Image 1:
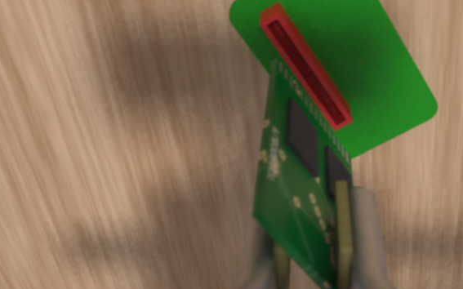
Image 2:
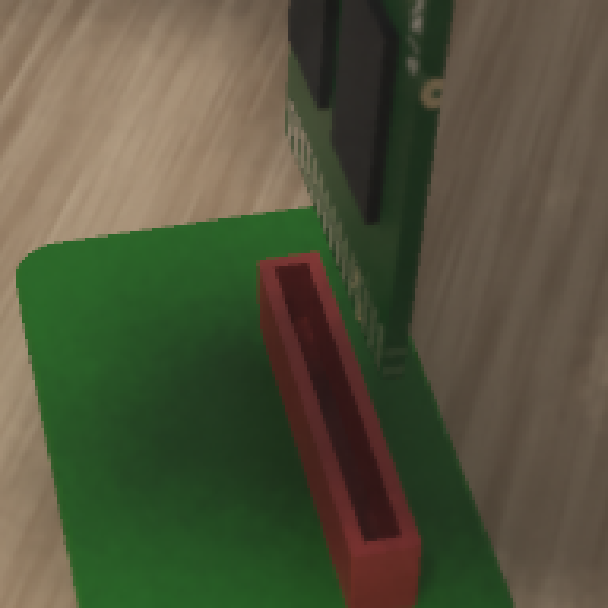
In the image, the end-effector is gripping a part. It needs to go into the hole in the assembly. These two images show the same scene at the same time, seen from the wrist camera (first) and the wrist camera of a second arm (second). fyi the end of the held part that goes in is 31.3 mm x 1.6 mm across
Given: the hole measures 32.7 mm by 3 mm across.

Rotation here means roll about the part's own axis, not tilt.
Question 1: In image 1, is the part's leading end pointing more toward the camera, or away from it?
away

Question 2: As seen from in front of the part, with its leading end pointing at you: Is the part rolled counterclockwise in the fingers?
no

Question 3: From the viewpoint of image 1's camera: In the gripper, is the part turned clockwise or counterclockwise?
counterclockwise

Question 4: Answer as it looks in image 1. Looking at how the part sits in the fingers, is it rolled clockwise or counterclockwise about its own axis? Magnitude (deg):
counterclockwise, 31°

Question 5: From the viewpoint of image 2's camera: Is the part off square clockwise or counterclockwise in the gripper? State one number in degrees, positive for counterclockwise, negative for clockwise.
31
